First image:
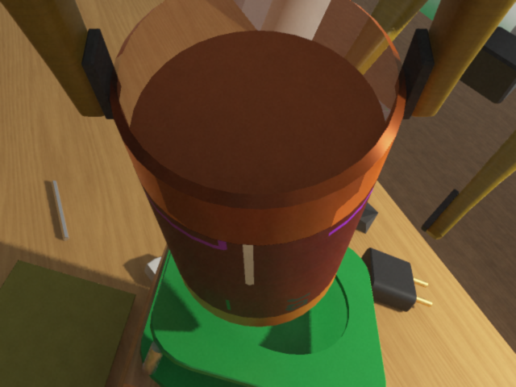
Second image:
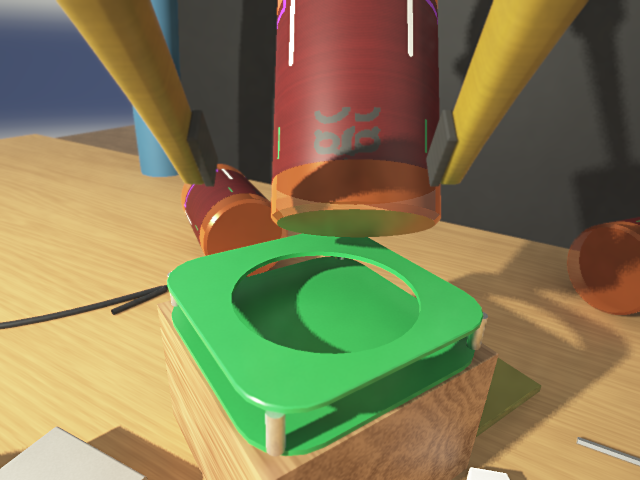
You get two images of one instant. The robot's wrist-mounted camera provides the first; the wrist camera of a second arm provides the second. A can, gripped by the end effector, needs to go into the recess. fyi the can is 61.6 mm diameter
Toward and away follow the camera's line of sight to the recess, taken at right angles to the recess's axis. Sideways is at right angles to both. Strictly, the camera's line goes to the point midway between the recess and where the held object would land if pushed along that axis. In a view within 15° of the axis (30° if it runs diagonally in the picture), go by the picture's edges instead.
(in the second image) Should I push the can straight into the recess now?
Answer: No. Swing the can's top 3° right and 33° toward the camera, pivoting on its lower end. Shift the can 8.8 mm left and 14.3 mm toward the camera. Then guide it straight in.
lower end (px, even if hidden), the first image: x=258, y=246
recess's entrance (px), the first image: x=276, y=283
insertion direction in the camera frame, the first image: [-0.36, 0.75, 0.56]
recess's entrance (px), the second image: x=326, y=292
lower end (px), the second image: x=354, y=225
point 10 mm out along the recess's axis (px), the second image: x=327, y=268
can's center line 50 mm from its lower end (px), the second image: x=355, y=97
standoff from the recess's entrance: 21.0 mm
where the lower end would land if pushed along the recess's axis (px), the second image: x=350, y=275
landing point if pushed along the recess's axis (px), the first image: x=239, y=282
